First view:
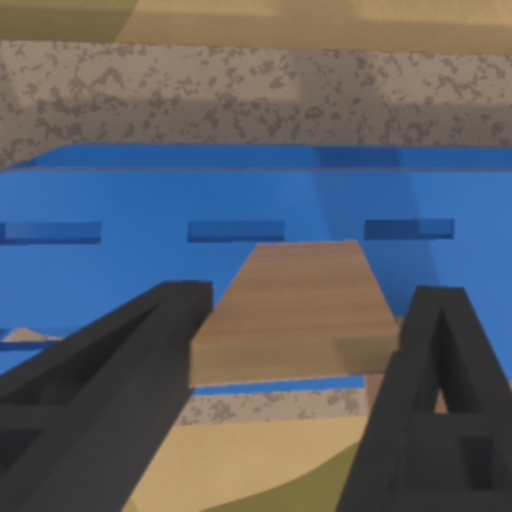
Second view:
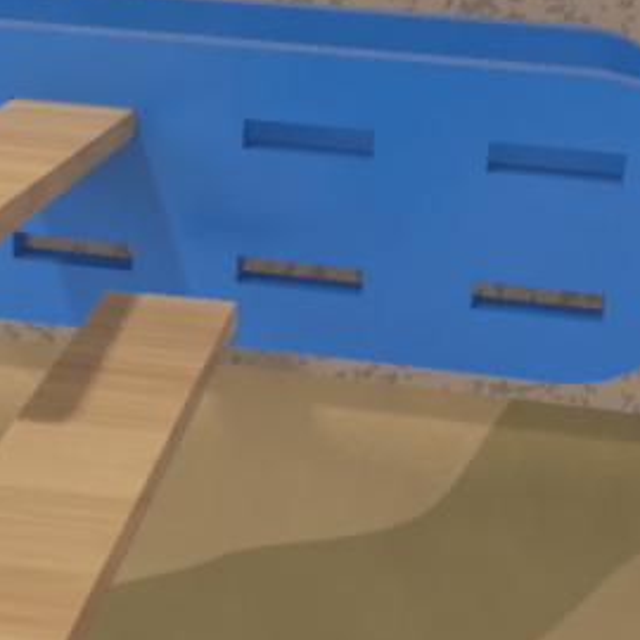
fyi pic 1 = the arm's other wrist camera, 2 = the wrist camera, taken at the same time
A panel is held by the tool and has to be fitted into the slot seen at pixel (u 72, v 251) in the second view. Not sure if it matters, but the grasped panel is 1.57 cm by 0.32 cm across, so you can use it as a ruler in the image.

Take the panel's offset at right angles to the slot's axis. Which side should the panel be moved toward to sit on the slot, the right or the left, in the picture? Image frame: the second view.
left
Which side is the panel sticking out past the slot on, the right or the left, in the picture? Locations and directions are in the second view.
right
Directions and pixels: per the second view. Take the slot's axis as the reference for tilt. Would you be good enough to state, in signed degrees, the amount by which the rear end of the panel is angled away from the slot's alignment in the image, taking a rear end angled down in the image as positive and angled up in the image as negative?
+7°
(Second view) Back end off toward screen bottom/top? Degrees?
Toward screen bottom, 7°
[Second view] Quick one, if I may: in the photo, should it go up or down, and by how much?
Up, 1 mm
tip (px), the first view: [307, 252]
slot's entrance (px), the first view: [409, 229]
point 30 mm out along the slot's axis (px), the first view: [422, 265]
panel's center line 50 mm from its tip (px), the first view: [303, 288]
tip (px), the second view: [171, 307]
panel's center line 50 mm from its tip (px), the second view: [26, 553]
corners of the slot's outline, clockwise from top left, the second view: [12, 231], [132, 243], [132, 271], [12, 258]
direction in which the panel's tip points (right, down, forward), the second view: [0.20, -0.46, 0.87]
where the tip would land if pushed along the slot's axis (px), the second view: [203, 264]
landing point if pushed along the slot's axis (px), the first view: [309, 231]
